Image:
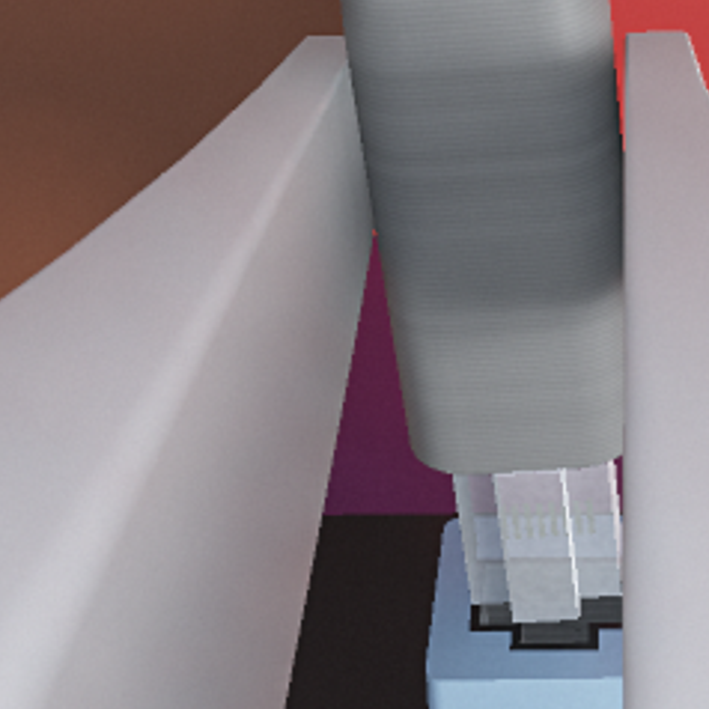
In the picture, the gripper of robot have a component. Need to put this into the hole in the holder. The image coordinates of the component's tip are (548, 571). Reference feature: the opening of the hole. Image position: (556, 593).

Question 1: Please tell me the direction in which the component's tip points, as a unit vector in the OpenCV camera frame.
[0.07, 0.89, 0.44]
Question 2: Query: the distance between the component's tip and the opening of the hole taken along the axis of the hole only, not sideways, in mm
2.6
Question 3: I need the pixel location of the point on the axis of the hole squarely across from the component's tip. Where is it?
(556, 567)
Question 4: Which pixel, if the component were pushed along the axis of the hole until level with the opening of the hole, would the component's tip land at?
(549, 597)
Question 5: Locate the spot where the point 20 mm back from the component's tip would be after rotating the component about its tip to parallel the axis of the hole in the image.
(540, 356)
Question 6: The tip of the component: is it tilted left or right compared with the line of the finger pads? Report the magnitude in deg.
3.7° right
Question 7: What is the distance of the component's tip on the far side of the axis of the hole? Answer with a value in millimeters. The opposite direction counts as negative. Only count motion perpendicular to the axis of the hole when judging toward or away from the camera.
-0.4
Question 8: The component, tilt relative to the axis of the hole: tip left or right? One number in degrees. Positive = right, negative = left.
3.9
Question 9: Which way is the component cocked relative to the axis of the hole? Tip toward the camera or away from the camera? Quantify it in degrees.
3.5° away
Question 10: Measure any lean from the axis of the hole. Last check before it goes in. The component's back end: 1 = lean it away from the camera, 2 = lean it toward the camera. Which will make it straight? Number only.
1
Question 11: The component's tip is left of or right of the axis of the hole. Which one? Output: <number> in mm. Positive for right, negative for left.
-0.6
